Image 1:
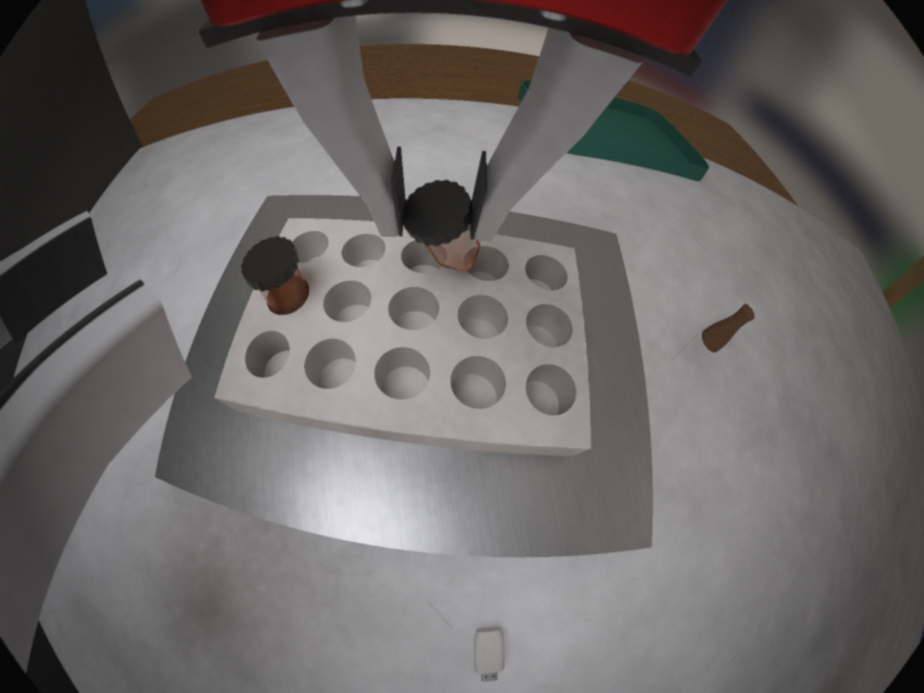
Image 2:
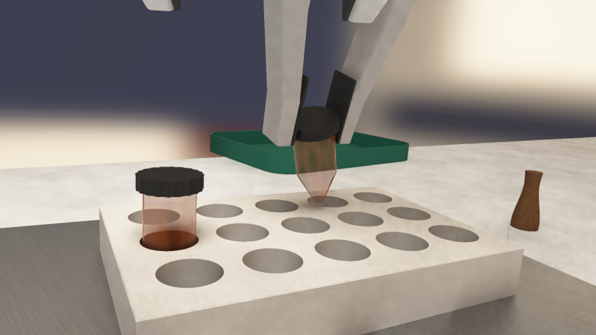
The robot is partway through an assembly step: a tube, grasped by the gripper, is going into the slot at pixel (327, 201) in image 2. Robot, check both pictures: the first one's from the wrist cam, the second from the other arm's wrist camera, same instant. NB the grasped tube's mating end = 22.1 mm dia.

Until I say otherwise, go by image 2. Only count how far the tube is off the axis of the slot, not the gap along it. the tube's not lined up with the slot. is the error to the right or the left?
to the left
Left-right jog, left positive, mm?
-5.0 mm
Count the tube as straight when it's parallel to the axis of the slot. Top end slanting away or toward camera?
toward
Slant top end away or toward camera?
away
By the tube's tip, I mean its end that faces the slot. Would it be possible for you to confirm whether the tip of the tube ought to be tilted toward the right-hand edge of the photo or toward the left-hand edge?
It ought to be tilted toward the left-hand edge.
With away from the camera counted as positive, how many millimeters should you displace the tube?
11.7 mm
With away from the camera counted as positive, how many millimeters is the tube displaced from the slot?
-11.7 mm
